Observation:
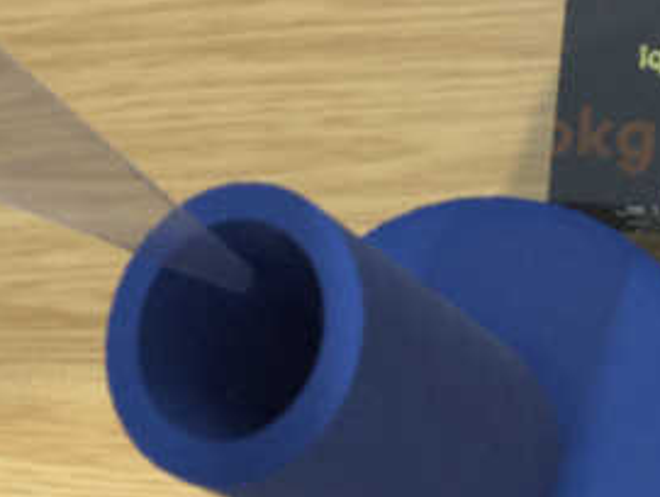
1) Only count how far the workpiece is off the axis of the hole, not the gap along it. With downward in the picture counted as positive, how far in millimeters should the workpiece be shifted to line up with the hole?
+4.0 mm
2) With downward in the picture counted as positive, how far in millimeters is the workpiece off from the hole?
-4.0 mm
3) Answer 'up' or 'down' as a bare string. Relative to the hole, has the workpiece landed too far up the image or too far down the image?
up
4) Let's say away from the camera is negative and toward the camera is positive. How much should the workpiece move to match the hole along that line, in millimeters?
-0.8 mm
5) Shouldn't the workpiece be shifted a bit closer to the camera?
No
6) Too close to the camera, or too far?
Too close.
